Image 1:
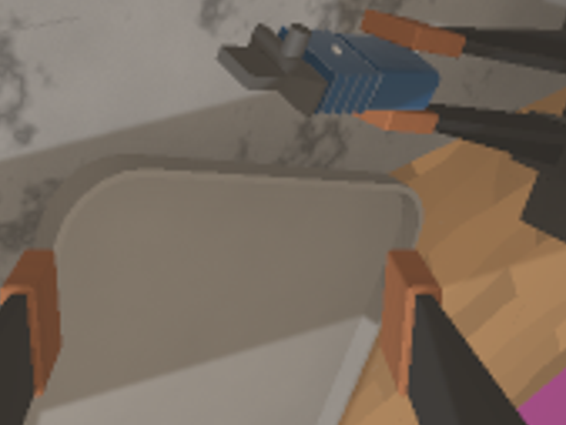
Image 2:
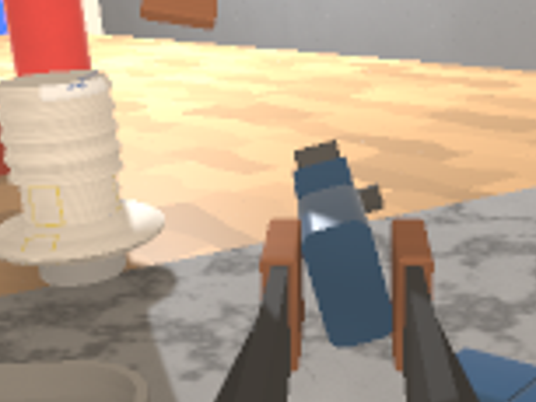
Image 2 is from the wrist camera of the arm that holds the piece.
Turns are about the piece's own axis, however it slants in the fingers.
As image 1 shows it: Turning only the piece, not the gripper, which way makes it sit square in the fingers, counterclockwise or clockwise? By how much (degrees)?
counterclockwise, 15°

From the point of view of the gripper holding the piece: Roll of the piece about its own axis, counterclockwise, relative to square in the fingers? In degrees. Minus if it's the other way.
15

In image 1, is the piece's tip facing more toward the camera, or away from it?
toward
